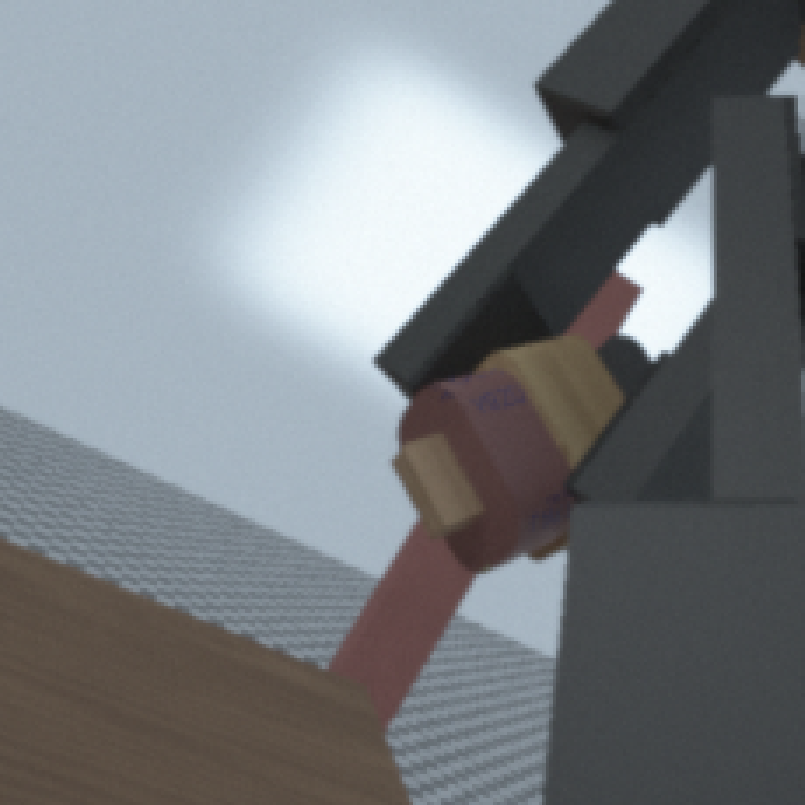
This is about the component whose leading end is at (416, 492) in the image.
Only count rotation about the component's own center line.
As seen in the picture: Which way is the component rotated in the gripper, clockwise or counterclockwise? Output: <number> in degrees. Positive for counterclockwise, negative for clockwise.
-31.6

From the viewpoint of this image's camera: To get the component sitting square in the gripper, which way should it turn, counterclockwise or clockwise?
Counterclockwise

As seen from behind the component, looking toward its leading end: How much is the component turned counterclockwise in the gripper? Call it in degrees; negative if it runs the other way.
+31.6

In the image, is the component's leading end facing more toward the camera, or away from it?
Toward

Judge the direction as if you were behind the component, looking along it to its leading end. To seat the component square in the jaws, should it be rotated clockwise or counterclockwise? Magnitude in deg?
31.6° clockwise
